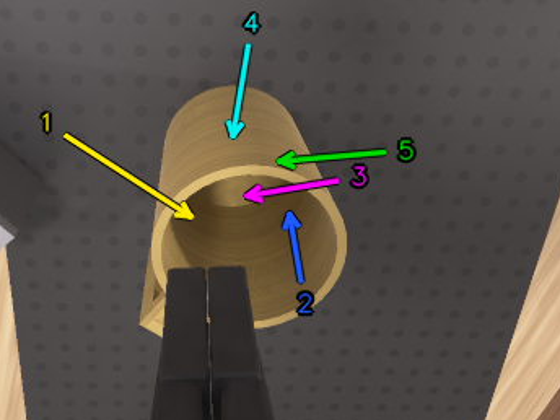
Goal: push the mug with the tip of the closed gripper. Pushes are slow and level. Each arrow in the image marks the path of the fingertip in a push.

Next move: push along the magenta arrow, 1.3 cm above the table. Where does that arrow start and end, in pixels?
From (337, 180) to (247, 195)

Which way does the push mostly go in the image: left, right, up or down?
left

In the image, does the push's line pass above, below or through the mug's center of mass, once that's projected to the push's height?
Below it

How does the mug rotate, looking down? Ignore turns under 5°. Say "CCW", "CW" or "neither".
CW
